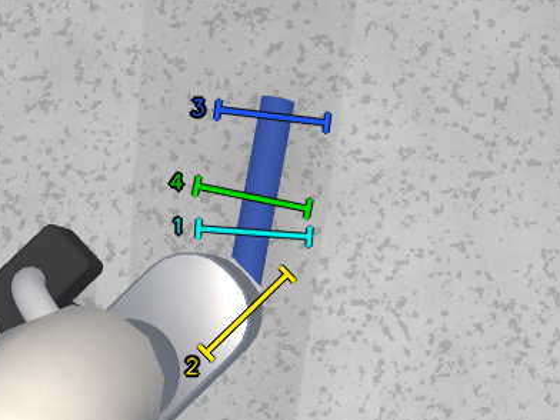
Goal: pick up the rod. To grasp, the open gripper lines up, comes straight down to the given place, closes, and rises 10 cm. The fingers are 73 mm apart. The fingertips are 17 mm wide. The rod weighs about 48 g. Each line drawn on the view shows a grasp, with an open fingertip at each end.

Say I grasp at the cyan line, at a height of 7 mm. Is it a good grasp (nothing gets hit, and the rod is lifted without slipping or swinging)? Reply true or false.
true
